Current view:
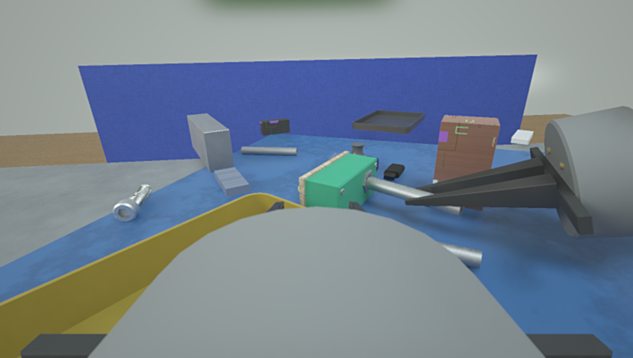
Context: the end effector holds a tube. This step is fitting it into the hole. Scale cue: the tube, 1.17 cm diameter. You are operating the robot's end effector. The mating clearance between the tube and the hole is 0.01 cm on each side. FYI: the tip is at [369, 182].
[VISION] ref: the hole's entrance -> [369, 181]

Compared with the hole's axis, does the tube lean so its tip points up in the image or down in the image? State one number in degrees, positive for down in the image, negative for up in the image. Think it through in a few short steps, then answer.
Tip at [369, 182]
50 mm back along its center line: [421, 197]
If it were straight, that would be at [425, 193]
The difference has a component of 4.8 px down in the image
At about 1.2 px/mm, that's 4.8 / 1.2 = 4.0 mm
Its tail end leans asin(4.0 / 50) = 5° that way, so its tip points up in the image
Answer: -5
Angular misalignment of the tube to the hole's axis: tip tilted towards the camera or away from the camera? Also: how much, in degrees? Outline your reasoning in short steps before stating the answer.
If it were straight, the tube would be seen about 70° from end-on
It's seen about 62° from end-on
Its tail end leans 70 - 62 = 8° towards the camera, so its tip points away from the camera
Answer: away, 8 degrees
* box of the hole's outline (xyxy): [366, 175, 371, 187]
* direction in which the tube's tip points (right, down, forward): [-0.76, -0.25, 0.61]
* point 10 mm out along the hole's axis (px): [379, 183]
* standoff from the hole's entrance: 1.1 mm
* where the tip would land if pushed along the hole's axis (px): [368, 182]
